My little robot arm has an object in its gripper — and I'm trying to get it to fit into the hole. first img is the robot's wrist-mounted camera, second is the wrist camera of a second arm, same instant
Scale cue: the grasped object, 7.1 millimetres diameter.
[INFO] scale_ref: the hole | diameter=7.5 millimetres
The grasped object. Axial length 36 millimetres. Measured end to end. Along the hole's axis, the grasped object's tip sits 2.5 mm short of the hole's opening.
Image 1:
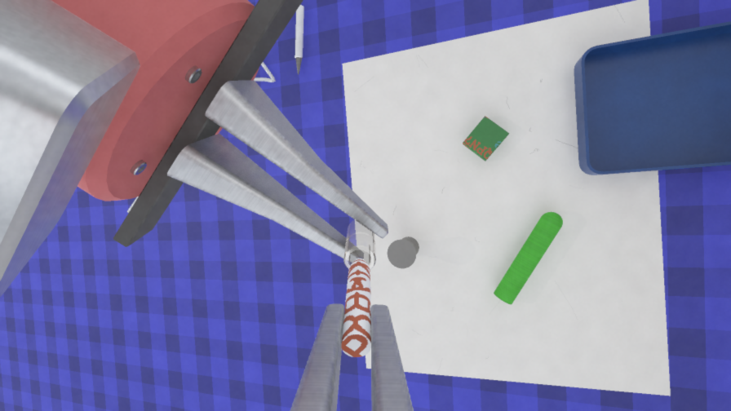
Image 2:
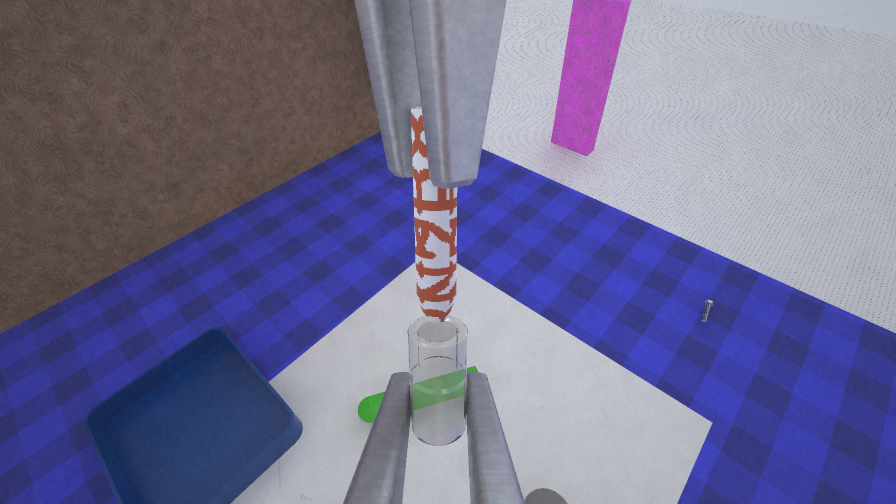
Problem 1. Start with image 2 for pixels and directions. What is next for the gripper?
It's lined up and straight, so push it straight in.
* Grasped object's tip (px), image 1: (359, 263)
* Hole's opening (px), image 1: (359, 260)
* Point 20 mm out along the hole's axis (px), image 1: (358, 296)
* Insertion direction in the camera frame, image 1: [0.01, -0.37, 0.93]
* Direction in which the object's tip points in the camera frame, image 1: [0.01, -0.37, 0.93]
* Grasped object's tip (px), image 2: (436, 317)
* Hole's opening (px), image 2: (437, 328)
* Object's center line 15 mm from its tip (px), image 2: (435, 240)
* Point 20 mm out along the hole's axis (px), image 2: (436, 226)
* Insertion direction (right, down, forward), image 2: [0.00, 0.93, 0.36]
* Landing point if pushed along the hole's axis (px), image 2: (436, 328)
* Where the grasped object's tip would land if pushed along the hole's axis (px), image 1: (360, 259)
